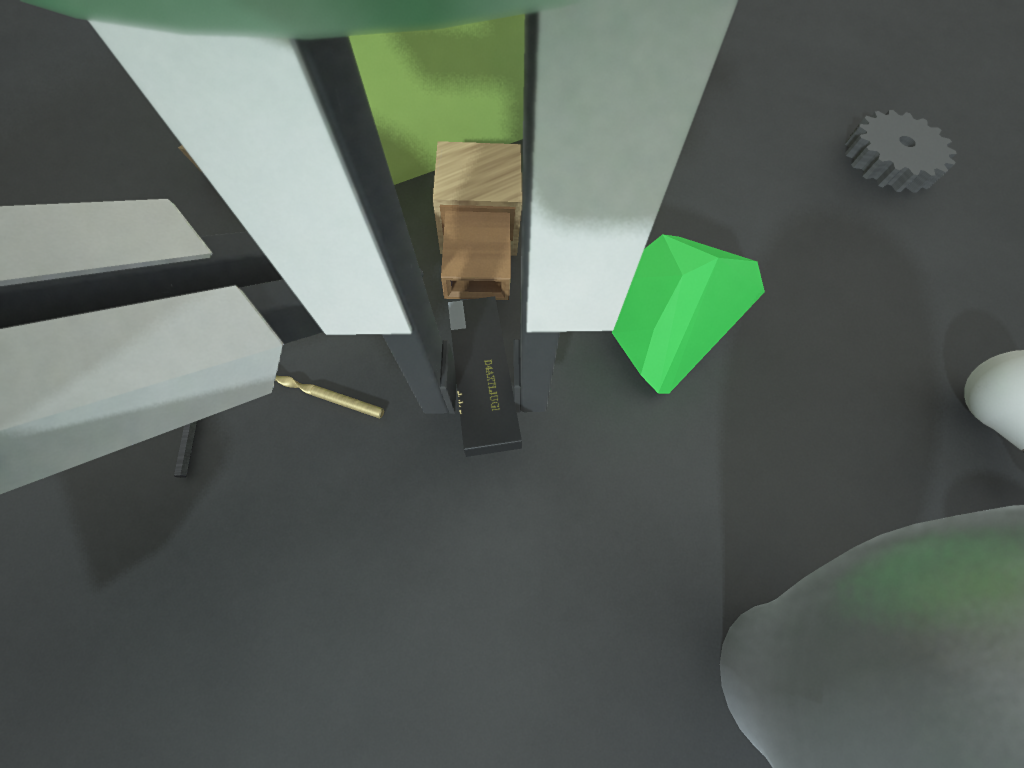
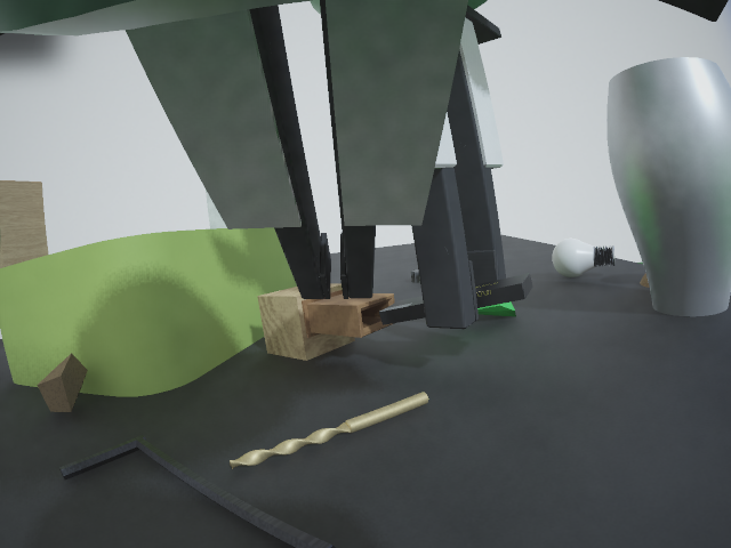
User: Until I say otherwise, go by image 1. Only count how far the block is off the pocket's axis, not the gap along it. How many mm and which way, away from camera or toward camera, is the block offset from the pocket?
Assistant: 1.4 mm toward the camera.
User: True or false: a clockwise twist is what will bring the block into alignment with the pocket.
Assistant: True
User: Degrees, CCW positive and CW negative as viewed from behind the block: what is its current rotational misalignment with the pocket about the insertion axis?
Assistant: 4°
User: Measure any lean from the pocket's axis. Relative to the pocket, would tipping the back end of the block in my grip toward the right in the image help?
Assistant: No
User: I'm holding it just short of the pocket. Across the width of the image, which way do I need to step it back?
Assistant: To the right.
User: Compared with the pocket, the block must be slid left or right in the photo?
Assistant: Right
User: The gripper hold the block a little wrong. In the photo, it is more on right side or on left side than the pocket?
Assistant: Left side
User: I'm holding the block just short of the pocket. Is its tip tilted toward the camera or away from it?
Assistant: Away from the camera.
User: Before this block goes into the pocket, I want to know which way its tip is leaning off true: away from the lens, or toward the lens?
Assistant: Away from the lens
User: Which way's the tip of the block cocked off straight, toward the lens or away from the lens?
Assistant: Away
